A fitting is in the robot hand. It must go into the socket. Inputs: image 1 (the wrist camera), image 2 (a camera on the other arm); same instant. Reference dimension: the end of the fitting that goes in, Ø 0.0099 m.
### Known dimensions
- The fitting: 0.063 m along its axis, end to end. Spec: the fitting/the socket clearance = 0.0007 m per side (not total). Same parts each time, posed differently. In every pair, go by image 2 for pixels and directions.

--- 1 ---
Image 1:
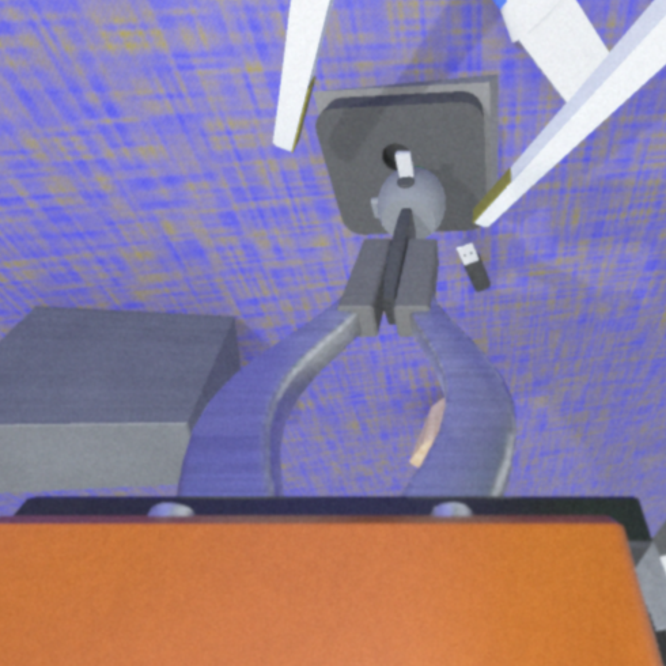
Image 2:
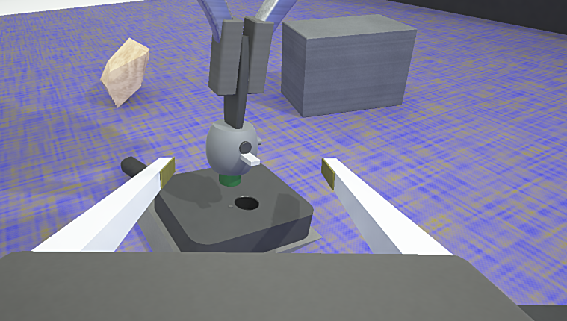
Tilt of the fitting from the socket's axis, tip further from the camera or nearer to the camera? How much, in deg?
Nearer, 3 deg
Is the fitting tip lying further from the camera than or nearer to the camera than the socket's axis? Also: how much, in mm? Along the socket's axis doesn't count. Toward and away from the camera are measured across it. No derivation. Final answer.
Nearer, 2.9 mm

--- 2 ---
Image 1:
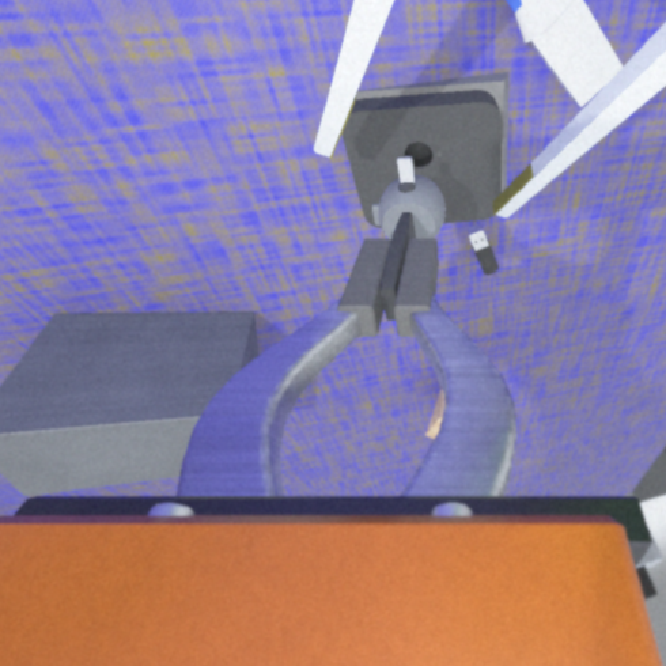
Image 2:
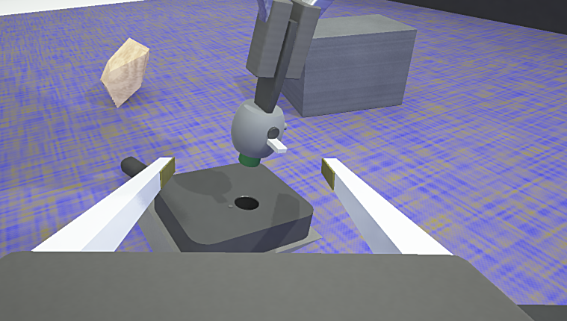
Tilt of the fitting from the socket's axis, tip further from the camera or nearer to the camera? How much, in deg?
Further, 3 deg
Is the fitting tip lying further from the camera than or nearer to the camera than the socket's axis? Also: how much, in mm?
Further, 2.4 mm

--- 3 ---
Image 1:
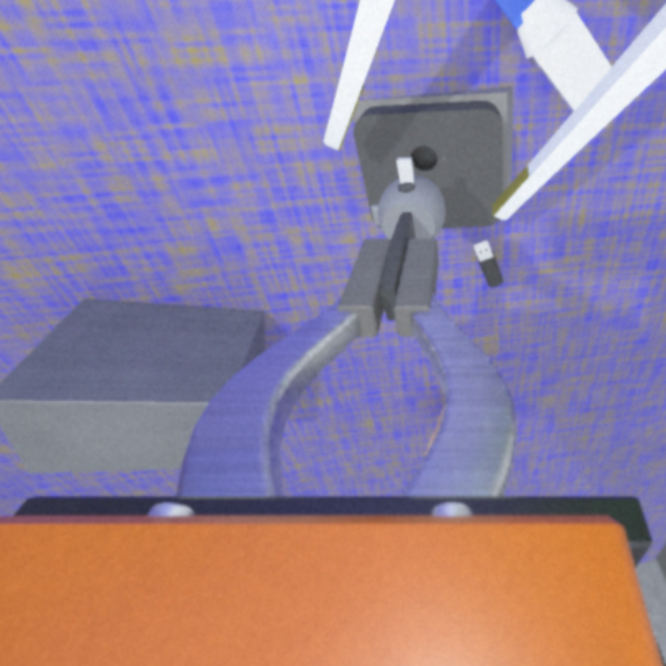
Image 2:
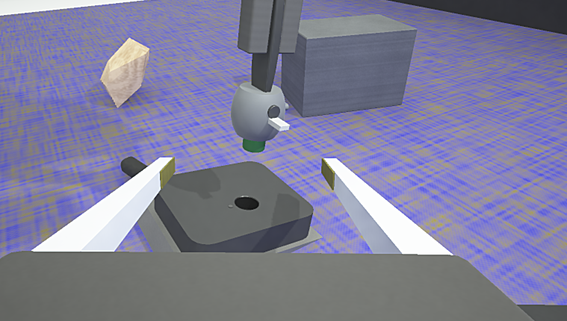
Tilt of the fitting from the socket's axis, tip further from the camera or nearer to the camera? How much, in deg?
0 deg
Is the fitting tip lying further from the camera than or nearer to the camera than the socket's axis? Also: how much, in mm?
0.0 mm

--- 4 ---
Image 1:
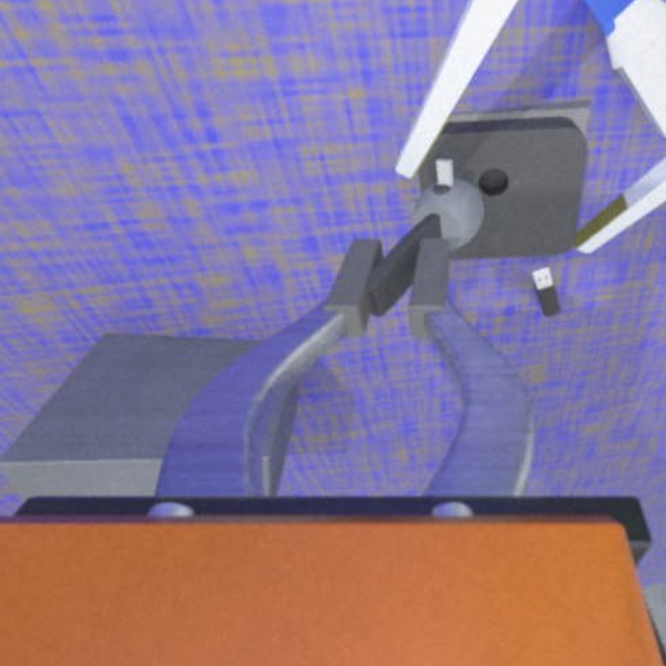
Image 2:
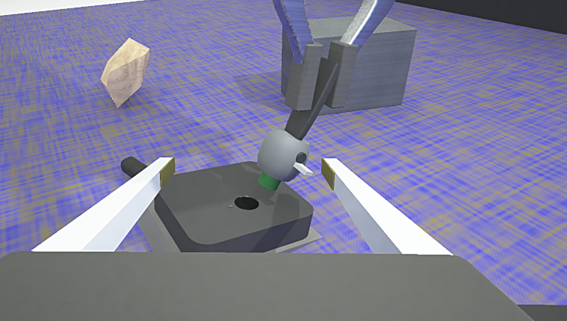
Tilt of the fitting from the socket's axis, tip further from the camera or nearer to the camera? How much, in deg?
Nearer, 12 deg
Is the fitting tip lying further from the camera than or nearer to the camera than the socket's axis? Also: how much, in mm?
Further, 5.7 mm
